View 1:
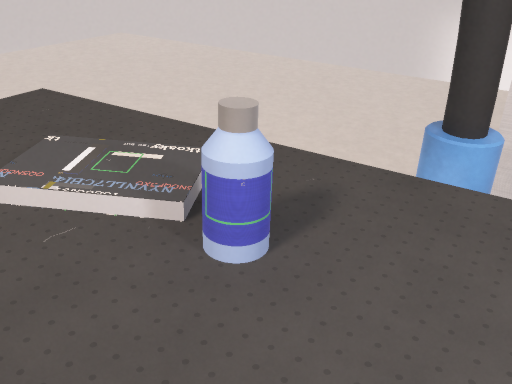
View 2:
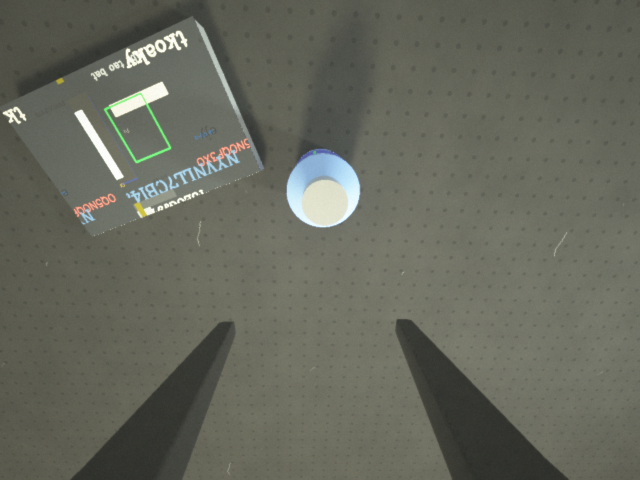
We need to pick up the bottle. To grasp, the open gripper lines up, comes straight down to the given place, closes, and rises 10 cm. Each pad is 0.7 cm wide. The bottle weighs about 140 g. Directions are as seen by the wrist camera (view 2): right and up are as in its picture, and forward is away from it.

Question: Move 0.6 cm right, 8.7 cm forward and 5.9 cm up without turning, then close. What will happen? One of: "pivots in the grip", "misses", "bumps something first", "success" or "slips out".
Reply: success

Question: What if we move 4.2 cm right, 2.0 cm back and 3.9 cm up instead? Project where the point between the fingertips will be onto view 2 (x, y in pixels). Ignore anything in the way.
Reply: [461, 212]

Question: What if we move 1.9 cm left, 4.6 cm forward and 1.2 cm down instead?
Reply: [281, 320]

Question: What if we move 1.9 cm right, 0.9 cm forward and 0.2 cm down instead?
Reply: [363, 324]

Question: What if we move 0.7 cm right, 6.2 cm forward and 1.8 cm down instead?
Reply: [328, 323]

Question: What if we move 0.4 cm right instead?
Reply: [326, 326]

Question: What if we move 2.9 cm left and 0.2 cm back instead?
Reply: [235, 327]

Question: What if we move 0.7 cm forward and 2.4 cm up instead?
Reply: [316, 258]

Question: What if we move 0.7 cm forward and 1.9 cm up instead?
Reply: [316, 270]
